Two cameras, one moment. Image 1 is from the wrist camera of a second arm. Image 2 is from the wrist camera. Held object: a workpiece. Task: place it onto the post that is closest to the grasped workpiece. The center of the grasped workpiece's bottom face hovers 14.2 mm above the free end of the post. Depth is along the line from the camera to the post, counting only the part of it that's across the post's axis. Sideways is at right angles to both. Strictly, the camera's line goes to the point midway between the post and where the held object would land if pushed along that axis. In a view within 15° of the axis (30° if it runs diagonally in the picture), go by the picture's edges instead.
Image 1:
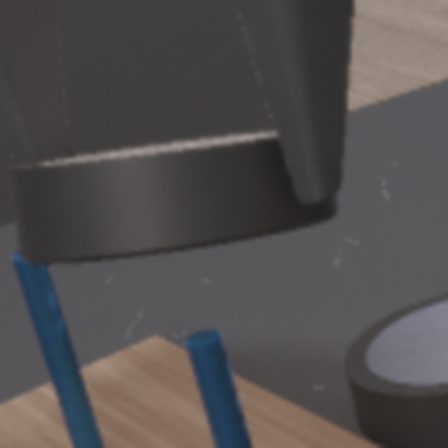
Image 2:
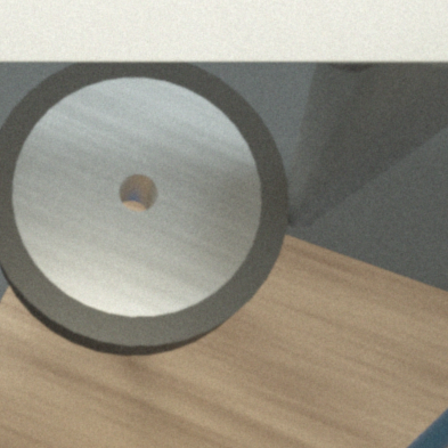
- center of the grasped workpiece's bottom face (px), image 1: [185, 237]
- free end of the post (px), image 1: [202, 335]
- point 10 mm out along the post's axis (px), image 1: [184, 272]
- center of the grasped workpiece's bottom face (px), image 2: [131, 217]
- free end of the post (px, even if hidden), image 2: [127, 246]
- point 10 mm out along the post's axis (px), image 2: [126, 216]
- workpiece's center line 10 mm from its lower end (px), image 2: [136, 198]
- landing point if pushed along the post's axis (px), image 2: [131, 260]
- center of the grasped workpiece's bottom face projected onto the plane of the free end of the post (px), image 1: [210, 326]

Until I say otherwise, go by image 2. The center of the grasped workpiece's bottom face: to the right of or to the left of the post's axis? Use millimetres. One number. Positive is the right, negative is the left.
0.8

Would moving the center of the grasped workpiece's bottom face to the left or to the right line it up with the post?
left

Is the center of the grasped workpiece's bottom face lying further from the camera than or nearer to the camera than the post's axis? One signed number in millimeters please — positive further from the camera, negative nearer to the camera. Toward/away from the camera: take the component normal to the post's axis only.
-2.8

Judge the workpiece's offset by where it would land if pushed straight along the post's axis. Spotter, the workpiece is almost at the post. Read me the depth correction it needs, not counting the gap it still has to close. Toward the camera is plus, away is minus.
-2.8 mm

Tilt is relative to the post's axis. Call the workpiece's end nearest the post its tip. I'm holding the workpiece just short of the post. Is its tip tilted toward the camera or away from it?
Away from the camera.

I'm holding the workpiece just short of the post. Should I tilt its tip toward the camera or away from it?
Toward the camera.
